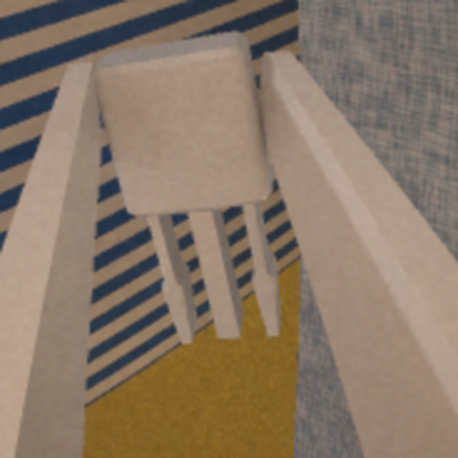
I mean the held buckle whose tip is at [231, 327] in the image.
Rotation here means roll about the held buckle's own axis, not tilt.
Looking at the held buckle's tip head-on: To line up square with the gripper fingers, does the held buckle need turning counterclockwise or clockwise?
Clockwise
